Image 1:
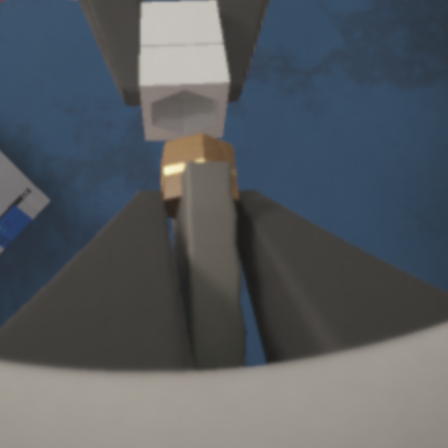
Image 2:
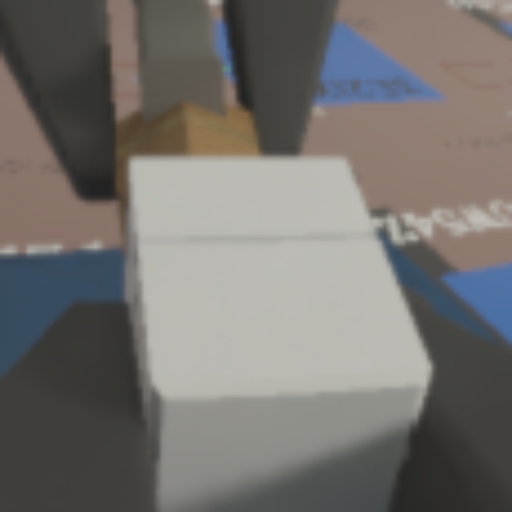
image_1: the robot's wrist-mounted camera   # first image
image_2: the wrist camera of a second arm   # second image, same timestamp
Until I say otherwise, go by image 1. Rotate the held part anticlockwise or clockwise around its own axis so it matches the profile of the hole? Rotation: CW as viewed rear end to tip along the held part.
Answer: anticlockwise
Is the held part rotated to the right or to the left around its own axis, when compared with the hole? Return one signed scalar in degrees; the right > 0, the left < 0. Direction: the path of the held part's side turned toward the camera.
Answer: +6
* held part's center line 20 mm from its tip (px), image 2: (179, 106)
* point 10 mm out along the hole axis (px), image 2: (214, 184)
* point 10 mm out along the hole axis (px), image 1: (187, 157)
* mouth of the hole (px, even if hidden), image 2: (229, 254)
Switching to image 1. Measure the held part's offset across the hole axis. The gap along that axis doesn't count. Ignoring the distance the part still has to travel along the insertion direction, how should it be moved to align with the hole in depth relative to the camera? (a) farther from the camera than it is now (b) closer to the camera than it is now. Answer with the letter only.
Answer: b
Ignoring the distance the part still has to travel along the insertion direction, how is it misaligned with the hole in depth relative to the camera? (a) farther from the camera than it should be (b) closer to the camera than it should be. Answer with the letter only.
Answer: a
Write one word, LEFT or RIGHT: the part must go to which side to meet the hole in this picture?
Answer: LEFT
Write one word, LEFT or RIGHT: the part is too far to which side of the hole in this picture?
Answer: RIGHT
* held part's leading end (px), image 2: (193, 223)
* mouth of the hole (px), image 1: (184, 113)
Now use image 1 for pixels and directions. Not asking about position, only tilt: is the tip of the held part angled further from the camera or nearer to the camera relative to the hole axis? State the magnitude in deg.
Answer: 0°
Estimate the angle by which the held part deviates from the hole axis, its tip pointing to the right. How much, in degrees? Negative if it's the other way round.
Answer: +2
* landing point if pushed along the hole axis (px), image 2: (203, 278)
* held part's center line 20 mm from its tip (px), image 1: (201, 253)
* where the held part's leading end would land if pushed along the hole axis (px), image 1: (193, 120)
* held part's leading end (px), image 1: (196, 153)
